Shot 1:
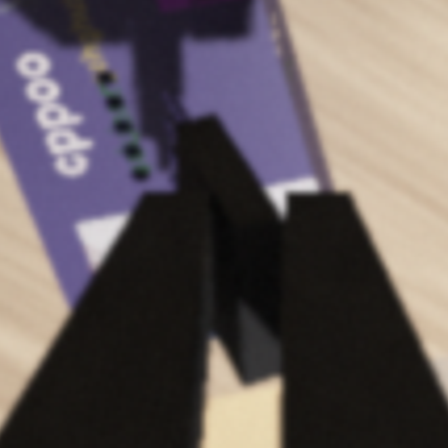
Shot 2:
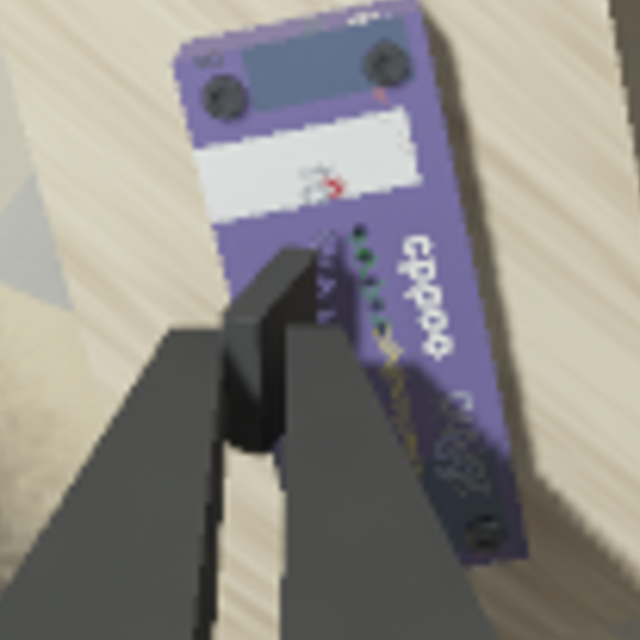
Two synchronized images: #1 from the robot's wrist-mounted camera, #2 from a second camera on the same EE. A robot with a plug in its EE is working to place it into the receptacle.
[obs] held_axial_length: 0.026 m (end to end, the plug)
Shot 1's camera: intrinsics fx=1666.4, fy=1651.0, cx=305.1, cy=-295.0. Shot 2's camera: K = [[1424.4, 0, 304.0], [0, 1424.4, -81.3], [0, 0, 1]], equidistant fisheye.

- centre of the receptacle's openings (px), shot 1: (122, 127)
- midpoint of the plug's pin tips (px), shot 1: (172, 150)
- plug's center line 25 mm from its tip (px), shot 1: (258, 296)
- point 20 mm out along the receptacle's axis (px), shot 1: (110, 270)
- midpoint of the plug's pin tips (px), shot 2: (330, 282)
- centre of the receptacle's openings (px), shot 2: (371, 283)
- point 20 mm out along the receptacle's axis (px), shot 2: (372, 348)
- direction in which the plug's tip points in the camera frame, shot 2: [0.39, -0.25, 0.89]
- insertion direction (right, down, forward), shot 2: [0.04, -0.13, 0.99]
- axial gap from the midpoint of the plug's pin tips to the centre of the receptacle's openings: 2.5 mm
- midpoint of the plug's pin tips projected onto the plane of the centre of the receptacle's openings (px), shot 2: (330, 275)
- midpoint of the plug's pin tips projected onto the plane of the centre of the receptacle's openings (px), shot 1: (172, 134)
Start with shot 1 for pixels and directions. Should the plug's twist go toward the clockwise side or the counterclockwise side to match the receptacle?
counterclockwise
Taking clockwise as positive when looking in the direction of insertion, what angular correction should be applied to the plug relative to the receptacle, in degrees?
-13°
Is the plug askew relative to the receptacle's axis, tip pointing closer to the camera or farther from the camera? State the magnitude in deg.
farther, 10°
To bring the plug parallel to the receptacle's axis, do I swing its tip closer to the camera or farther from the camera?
closer
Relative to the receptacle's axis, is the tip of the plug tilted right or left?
left
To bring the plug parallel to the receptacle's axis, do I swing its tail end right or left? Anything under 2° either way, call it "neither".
left
